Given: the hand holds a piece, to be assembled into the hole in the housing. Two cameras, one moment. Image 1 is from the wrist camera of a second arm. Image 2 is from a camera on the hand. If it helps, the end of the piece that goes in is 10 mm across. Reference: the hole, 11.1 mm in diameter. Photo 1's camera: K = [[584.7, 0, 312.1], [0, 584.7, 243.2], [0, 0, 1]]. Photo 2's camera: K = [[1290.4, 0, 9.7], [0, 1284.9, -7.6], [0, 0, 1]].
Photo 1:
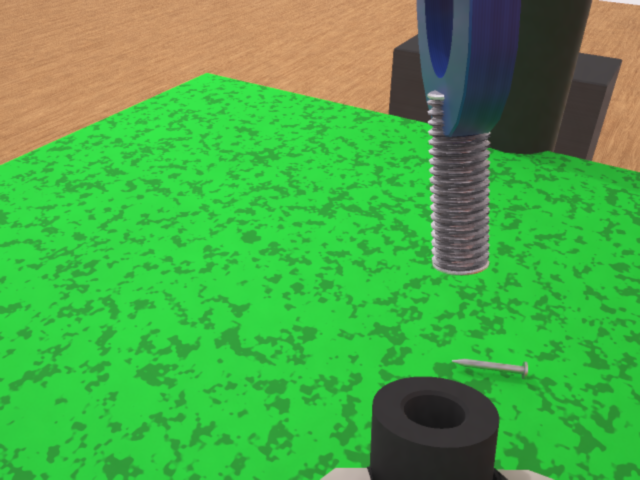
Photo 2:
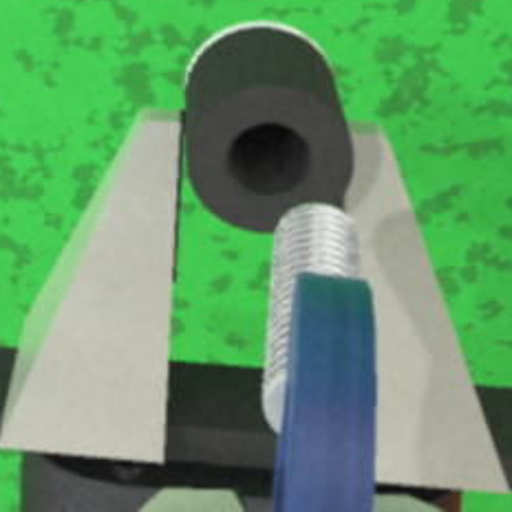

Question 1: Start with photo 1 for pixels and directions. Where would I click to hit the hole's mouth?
[434, 408]
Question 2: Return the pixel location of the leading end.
[460, 265]
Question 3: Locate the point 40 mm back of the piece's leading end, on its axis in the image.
[457, 22]
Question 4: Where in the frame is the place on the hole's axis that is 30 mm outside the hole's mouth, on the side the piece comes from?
[446, 252]
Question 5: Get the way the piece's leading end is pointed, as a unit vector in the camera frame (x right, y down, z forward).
[0.10, 0.93, 0.35]
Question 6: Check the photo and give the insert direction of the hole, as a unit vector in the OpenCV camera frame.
[-0.01, 0.95, 0.30]
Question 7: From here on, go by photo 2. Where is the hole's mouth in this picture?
[269, 161]
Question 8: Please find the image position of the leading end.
[317, 238]
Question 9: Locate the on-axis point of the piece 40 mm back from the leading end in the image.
[313, 487]
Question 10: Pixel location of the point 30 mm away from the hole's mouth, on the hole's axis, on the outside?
[286, 282]
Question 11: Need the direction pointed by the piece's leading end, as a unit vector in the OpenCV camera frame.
[0.22, -0.38, 0.90]
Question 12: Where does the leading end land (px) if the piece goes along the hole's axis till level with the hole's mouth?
[297, 137]
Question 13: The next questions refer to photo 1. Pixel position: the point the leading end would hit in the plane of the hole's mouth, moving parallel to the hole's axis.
[449, 396]
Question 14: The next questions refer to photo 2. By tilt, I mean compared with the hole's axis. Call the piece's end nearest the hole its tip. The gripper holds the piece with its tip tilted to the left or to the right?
The tip is tilted to the right.
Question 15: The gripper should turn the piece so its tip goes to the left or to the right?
So the tip goes to the left.
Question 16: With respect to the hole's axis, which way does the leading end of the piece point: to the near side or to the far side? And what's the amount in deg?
Near side, 1 degree
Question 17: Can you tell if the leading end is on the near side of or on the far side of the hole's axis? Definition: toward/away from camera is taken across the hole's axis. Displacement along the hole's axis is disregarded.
Near side
